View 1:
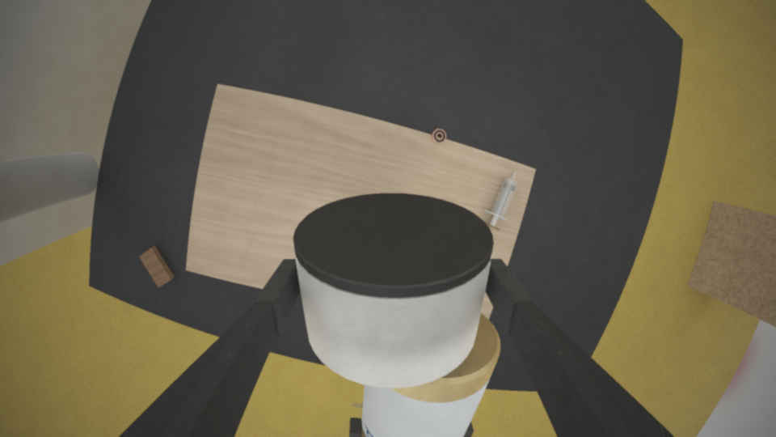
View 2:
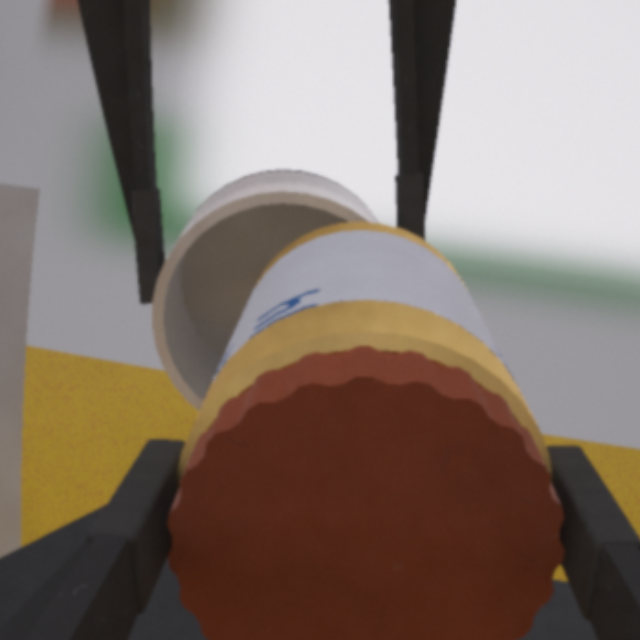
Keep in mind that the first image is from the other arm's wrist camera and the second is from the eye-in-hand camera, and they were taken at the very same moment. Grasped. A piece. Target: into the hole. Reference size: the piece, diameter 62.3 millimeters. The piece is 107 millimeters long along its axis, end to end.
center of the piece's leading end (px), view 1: (436, 330)
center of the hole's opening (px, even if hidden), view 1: (391, 321)
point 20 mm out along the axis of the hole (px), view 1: (391, 351)
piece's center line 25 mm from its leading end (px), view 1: (428, 366)
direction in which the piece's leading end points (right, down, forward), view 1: [0.09, -0.91, -0.39]
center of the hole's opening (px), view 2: (283, 322)
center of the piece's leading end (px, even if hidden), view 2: (359, 333)
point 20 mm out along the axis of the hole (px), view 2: (283, 347)
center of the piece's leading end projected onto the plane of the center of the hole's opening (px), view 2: (357, 323)
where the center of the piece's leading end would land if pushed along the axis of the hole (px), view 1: (438, 318)
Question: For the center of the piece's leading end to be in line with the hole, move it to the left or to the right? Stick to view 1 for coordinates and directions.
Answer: left
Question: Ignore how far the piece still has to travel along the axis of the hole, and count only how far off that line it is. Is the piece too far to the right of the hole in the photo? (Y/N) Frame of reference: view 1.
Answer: Y
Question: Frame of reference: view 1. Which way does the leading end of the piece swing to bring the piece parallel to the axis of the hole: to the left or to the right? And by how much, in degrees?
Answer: 5° left
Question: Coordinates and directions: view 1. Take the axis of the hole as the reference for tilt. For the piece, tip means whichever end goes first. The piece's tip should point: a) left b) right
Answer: a
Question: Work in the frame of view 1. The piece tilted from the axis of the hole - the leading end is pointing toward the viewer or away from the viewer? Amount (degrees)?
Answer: 2° away
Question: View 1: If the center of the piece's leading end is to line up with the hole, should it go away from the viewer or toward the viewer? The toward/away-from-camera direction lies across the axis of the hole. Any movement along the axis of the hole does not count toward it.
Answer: toward
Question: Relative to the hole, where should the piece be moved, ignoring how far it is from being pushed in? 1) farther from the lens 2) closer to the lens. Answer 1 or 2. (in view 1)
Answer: 2
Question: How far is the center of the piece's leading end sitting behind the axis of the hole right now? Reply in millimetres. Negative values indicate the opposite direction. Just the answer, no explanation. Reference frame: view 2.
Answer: 3.4
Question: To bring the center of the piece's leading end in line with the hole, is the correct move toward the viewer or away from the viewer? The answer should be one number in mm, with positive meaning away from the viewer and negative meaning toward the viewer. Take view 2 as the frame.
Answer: -3.4
